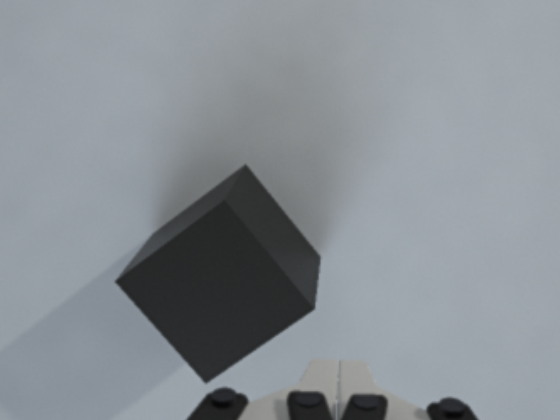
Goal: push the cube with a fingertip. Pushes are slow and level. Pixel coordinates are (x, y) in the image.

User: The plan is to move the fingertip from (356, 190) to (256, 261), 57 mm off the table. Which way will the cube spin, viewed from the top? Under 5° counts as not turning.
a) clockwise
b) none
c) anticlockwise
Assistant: b

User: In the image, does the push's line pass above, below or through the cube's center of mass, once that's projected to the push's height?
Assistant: Through it

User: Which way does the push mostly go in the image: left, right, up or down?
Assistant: left
